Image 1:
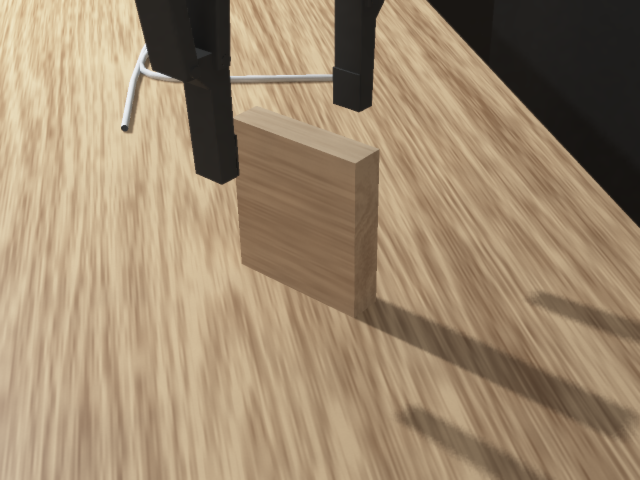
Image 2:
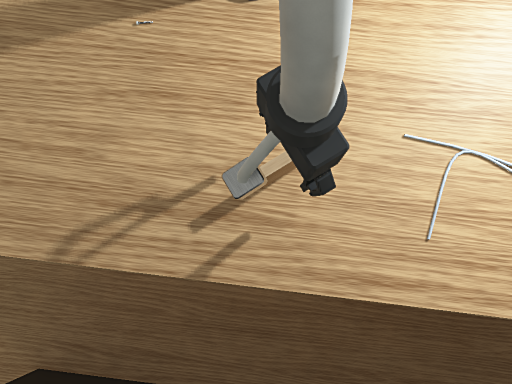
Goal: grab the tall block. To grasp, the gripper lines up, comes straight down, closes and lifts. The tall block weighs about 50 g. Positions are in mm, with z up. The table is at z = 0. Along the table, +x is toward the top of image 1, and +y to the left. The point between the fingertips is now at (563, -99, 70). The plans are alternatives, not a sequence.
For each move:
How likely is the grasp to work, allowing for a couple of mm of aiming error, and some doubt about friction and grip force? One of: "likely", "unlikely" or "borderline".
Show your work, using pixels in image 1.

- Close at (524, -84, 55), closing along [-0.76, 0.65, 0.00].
Open fingertips: (181, 254) and (313, 178)
Their height above the table: 55 mm
Way in: a finger hits the tall block at (300, 128).
Answer: unlikely

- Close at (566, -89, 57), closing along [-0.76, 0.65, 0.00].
Open fingertips: (206, 194) and (325, 131)
Their height above the table: 57 mm
Way in: clear.
The fingers overlap it by 20 mm from their tips.
Width at the pads: 15 mm
Once gripped, the pads press on it head-on.
Weight: about 50 g
Center of mass: (305, 211), 20 mm horizontally from the middle of where it's gripped
The pads can hold that.
Answer: likely

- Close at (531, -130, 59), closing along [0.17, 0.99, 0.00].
Open fingertips: (272, 188) and (458, 201)
Their height above the table: 59 mm
Way in: clear.
The fingers overlap it by 18 mm from their tips.
They meet a corner or a slope.
That's too steep for friction to hold.
Answer: unlikely

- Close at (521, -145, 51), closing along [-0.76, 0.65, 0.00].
Open fingertips: (340, 265) and (453, 188)
Their height above the table: 51 mm
Way in: clear.
Between the pads: nothing. They close 9 mm to the side of it.
Answer: unlikely

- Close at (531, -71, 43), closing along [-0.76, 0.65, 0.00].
Open fingertips: (152, 270) and (284, 195)
Their height above the table: 43 mm
Way in: a finger hits the tall block at (269, 122).
Answer: unlikely
